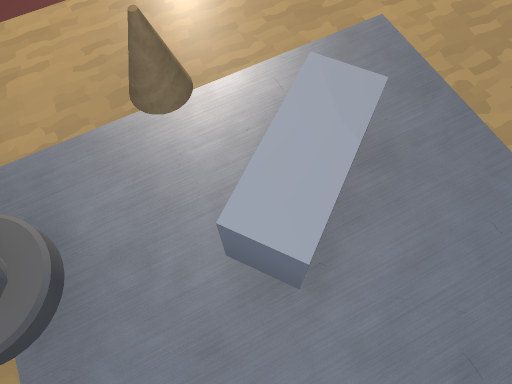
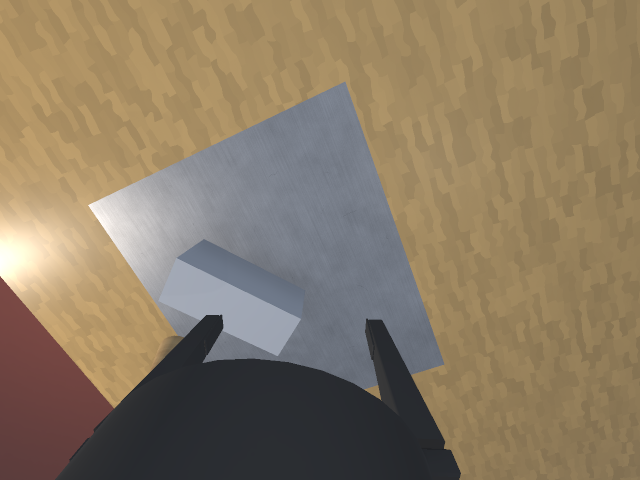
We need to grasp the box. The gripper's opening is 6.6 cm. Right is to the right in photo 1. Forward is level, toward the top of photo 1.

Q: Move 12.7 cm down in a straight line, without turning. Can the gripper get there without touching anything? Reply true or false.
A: true
